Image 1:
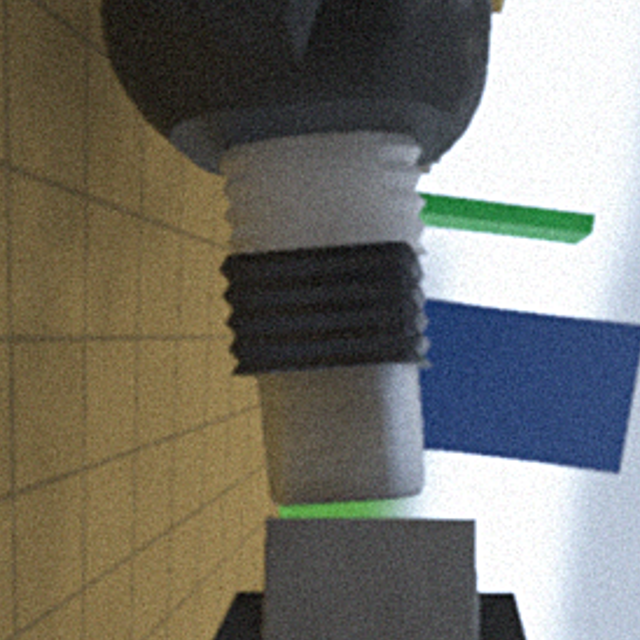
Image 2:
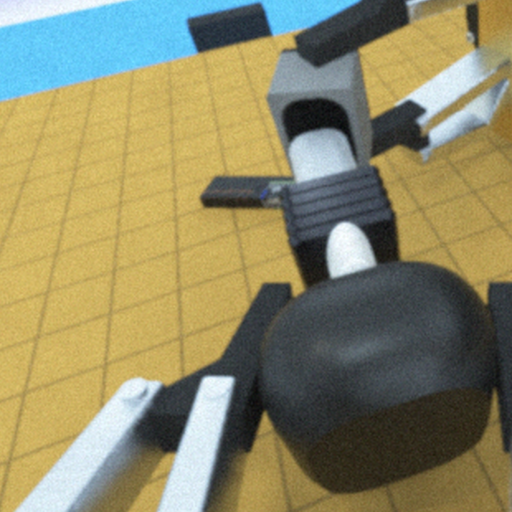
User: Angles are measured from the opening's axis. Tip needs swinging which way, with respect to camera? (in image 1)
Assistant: Toward the camera.
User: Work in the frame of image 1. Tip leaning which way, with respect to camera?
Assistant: Away from the camera.
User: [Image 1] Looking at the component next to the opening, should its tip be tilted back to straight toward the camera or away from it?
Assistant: Its tip should be tilted back toward the camera.
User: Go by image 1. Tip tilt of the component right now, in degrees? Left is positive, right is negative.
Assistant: -6°
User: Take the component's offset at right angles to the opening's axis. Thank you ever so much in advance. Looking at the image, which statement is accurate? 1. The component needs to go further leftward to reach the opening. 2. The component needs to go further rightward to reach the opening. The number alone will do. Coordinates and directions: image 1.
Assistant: 2
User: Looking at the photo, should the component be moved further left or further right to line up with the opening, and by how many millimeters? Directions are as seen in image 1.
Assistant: Further right, 4.8 mm
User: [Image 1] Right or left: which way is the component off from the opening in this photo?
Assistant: It's off to the left.
